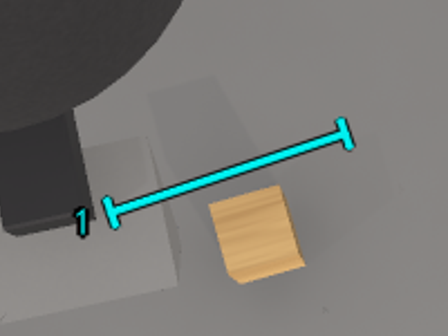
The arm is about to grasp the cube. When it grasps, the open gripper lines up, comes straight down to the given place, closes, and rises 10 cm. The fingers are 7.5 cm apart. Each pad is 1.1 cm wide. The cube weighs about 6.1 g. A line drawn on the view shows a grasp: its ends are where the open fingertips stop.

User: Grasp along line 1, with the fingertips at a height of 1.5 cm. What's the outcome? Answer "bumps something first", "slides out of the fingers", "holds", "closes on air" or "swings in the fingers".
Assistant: closes on air
